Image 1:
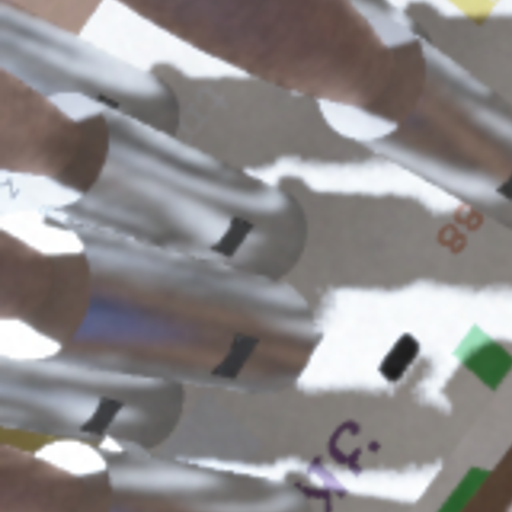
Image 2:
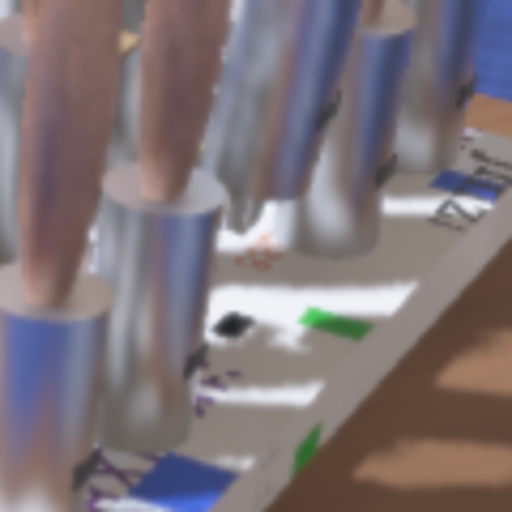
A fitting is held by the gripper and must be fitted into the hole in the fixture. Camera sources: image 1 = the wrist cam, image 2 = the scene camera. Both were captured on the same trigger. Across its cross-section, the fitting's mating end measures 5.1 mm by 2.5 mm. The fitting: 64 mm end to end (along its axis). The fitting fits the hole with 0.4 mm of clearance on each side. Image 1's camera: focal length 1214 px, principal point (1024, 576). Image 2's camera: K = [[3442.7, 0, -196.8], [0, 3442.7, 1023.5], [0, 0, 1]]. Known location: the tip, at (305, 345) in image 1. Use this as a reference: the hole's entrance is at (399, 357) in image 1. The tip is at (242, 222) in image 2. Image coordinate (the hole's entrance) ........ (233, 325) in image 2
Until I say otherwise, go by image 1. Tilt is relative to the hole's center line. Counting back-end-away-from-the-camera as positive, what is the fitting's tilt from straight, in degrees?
-5.5 degrees
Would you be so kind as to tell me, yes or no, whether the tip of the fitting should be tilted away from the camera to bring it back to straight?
No
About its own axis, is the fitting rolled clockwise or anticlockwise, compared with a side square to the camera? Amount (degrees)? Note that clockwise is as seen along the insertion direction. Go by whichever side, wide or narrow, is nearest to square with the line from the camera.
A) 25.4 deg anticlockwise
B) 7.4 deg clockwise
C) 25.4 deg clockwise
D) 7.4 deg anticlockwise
C
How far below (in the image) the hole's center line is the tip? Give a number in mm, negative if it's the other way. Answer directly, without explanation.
2
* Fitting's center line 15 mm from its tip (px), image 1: (185, 319)
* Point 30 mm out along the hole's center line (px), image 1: (159, 274)
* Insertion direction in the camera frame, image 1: [0.20, 0.07, 0.98]
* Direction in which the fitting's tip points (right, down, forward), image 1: [0.13, -0.04, 0.99]
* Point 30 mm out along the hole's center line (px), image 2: (276, 39)
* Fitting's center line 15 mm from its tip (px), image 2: (278, 84)
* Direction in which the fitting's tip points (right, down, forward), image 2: [-0.14, 0.71, 0.69]
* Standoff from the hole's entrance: 12 mm
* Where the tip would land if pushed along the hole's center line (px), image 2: (225, 333)
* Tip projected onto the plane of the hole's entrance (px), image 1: (388, 372)
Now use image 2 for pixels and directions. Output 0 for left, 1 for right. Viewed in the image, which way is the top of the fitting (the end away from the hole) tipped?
1
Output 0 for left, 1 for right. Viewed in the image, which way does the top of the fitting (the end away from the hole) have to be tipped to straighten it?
0
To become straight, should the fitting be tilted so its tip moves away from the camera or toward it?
It should be tilted so its tip moves toward the camera.
